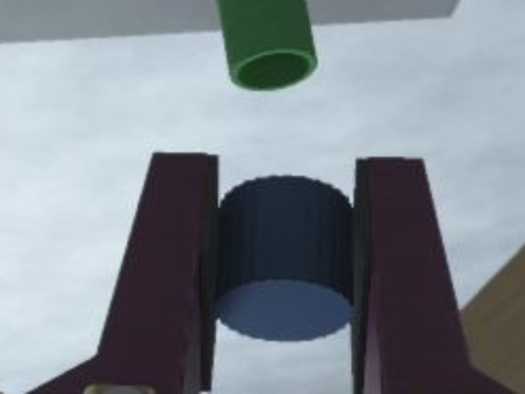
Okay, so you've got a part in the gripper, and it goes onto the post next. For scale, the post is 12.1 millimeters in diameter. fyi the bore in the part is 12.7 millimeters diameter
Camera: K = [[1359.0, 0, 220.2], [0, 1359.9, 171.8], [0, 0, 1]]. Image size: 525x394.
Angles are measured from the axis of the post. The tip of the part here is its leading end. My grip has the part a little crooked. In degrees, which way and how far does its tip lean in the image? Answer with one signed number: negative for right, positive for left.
-9°

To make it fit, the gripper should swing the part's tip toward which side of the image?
Left

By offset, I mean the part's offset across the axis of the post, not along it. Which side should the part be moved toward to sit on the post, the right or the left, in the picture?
right

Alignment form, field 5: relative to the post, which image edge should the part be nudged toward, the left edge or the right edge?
Right edge

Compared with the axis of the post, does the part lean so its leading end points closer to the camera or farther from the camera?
Farther

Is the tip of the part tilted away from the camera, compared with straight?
Yes

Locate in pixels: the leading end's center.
[286, 210]

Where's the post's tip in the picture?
[273, 71]

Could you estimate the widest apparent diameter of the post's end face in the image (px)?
90 px

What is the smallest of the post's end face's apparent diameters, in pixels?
41 px

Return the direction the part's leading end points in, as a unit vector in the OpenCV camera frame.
[0.05, -0.84, 0.53]

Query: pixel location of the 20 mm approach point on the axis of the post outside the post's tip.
[297, 207]

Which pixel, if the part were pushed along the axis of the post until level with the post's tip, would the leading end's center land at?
[261, 67]

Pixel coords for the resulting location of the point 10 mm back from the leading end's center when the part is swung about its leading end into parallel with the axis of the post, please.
[298, 284]
